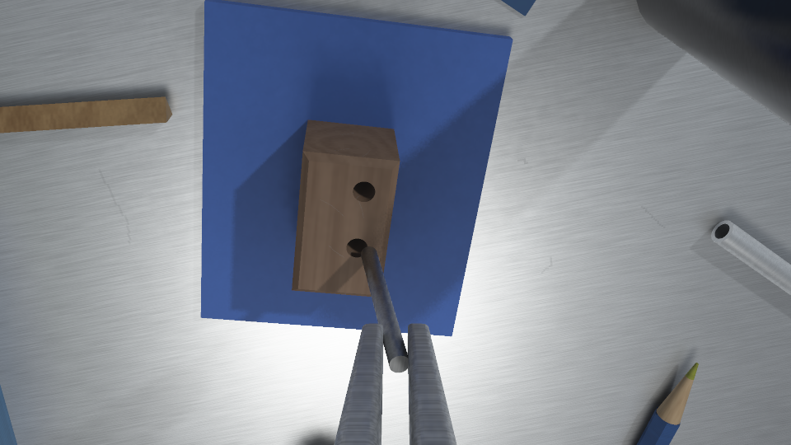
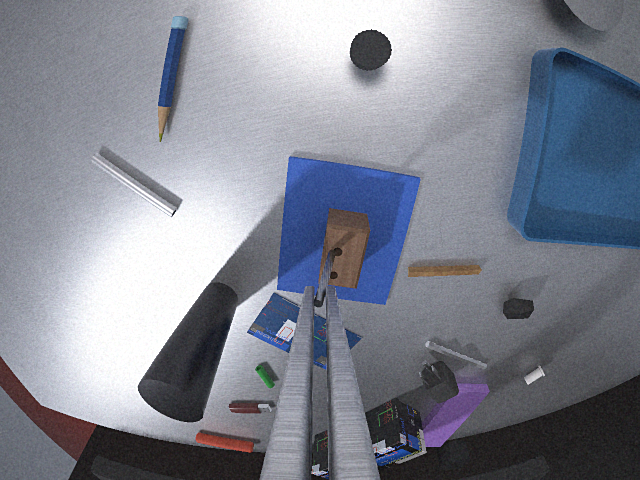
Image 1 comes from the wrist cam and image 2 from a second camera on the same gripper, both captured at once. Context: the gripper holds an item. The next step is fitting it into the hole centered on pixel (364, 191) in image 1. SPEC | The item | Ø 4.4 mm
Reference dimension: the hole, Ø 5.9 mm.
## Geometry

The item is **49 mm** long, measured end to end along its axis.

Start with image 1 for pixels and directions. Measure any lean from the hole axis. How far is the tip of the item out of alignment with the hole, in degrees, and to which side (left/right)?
6 degrees, left
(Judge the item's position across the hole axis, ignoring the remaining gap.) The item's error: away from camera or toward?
Away from the camera.
